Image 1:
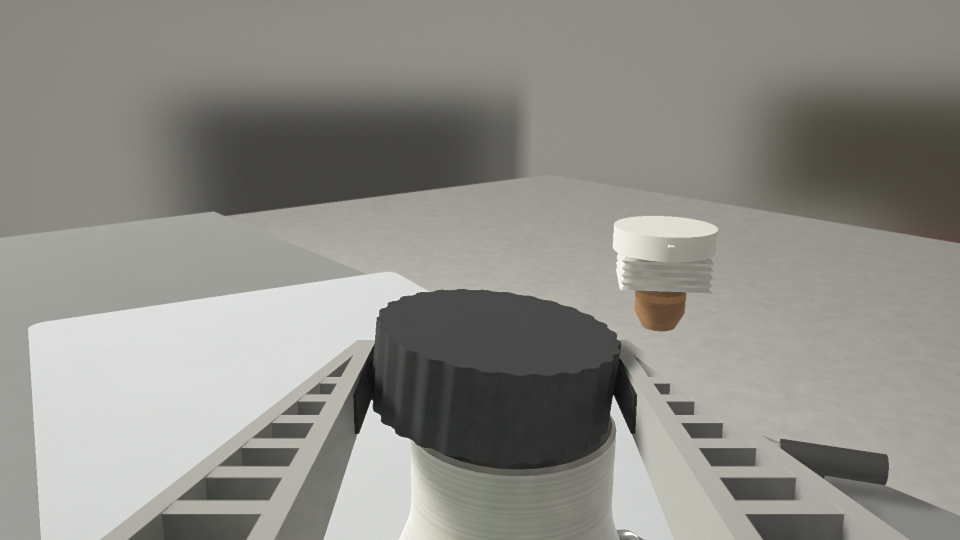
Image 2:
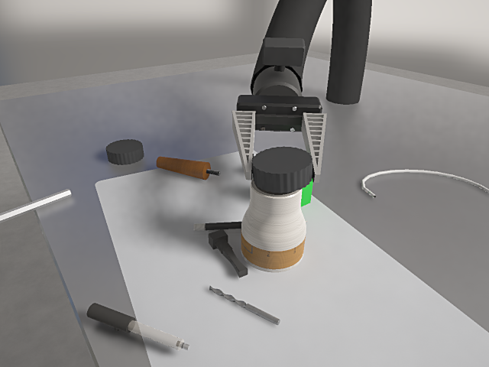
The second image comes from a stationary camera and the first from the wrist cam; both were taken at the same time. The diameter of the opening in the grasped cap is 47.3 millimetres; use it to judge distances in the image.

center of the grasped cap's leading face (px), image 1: (489, 403)
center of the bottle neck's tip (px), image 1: (512, 418)
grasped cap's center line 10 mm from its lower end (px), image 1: (494, 360)
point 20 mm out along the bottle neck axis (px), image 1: (514, 333)
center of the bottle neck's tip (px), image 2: (276, 183)
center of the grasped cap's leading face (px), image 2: (282, 177)
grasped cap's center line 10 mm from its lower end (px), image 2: (282, 167)
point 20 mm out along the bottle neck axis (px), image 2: (277, 163)
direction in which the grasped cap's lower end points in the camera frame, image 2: [0.09, 0.86, 0.50]
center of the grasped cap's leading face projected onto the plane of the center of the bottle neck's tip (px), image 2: (282, 182)
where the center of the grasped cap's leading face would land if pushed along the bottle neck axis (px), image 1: (489, 423)
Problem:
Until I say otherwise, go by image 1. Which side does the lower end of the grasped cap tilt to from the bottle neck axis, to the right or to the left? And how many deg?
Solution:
6 deg left
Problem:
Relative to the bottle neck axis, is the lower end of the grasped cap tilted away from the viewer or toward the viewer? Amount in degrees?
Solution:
1 deg toward
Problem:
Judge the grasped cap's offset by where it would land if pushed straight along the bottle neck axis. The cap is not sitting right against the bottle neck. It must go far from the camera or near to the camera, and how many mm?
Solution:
Far from the camera, by 3 mm.
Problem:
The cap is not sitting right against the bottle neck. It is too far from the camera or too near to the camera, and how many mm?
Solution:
Too near to the camera, by 3 mm.
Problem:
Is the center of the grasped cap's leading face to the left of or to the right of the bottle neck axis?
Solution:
left
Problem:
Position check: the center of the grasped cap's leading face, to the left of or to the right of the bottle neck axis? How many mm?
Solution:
5 mm left
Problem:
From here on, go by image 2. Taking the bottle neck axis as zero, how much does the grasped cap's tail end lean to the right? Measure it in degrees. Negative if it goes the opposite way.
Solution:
-6
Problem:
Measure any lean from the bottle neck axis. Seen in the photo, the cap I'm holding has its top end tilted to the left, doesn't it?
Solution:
Yes
